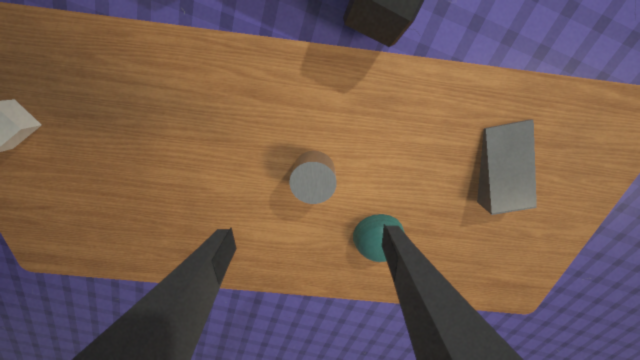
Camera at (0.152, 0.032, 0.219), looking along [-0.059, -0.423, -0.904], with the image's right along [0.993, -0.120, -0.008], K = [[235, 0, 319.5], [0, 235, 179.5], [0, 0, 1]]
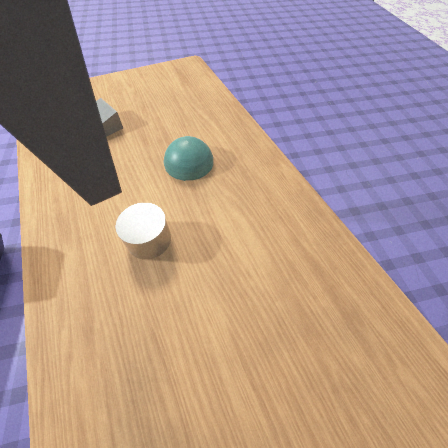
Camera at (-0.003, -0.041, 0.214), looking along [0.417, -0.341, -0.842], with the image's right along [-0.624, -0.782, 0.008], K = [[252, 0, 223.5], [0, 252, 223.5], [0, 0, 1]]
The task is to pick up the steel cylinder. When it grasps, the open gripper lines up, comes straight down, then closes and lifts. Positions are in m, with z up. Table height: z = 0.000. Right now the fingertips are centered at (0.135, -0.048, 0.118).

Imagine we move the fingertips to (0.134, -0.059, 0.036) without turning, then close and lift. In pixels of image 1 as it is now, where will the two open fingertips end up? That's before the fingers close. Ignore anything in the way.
(267, 186) and (358, 184)

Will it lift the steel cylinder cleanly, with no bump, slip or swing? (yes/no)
no

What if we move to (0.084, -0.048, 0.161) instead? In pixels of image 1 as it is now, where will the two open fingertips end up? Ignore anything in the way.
(70, 321) and (273, 318)

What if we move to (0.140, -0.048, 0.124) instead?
(239, 245) and (395, 242)

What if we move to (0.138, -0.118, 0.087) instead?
(275, 282) and (377, 280)

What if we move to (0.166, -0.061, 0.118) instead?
(293, 251) and (437, 248)

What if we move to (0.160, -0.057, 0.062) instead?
(293, 196) and (398, 193)

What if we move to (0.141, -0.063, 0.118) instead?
(251, 257) and (392, 254)

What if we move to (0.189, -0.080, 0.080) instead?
(334, 232) and (445, 229)

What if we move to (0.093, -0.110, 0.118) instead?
(197, 317) and (317, 316)
